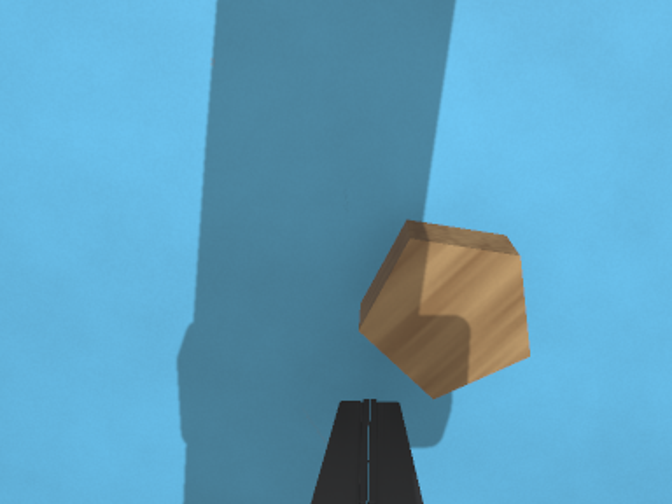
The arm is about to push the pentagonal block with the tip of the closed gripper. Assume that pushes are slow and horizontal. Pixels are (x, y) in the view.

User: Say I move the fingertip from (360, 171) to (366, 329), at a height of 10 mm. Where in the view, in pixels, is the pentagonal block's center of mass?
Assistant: (446, 304)

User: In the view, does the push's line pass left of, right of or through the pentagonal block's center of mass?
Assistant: Left of it

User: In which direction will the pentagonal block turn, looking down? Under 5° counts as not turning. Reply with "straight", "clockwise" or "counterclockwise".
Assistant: counterclockwise
